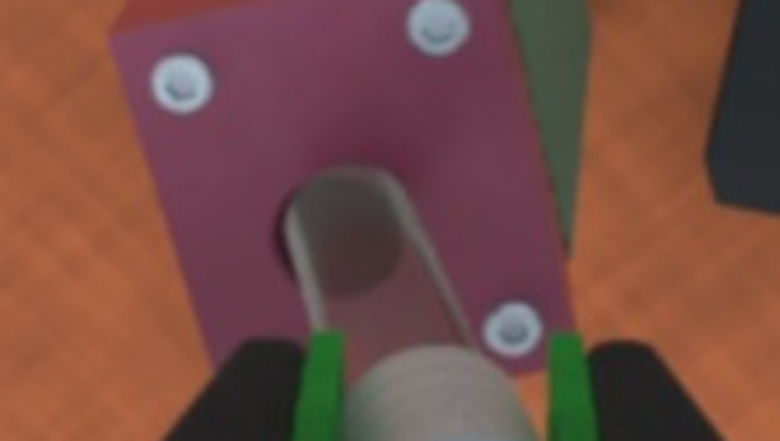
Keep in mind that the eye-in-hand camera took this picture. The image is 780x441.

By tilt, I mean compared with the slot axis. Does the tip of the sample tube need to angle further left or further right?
Further right
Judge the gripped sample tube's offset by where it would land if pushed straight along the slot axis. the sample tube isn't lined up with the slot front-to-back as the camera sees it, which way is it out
forward, toward the camera
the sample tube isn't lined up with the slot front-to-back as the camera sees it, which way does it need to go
back, away from the camera
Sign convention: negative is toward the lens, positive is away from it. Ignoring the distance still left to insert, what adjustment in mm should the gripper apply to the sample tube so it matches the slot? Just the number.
4
